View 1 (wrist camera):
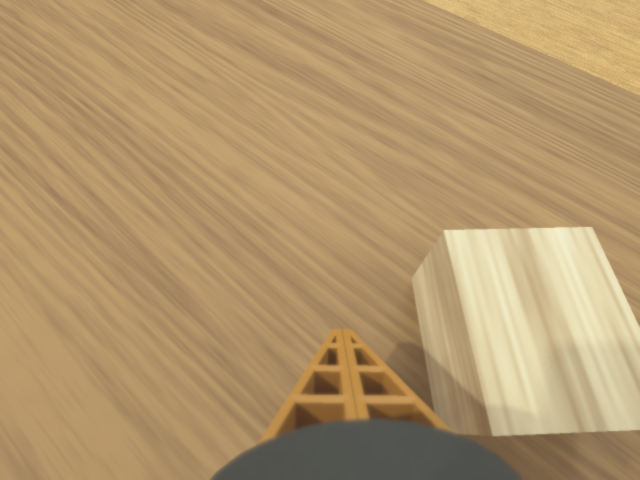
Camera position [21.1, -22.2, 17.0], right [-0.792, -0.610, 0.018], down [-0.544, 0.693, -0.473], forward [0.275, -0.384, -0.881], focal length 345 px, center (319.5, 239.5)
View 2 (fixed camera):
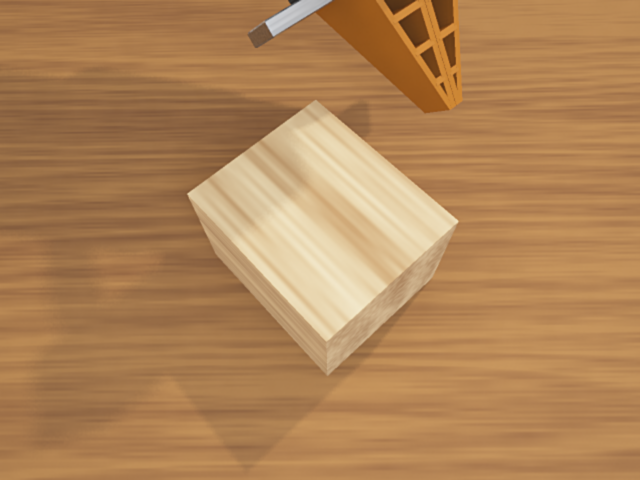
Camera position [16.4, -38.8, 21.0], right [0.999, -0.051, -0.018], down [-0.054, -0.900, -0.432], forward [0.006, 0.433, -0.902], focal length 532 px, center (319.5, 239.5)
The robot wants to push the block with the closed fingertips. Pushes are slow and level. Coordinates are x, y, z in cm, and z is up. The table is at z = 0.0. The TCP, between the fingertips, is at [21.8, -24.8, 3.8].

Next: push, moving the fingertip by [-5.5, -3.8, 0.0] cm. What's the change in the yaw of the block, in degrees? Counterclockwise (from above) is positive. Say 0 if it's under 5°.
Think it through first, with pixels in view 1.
The push goes from [340, 348] to [519, 358].
In view 1, it goes mostly right.
The center of mass is at [512, 333]. Projected to the push's height, it's at [528, 326].
The push's line passes below the center of mass.
Pushing right, below the center of mass, turns it counterclockwise.
Answer: 28
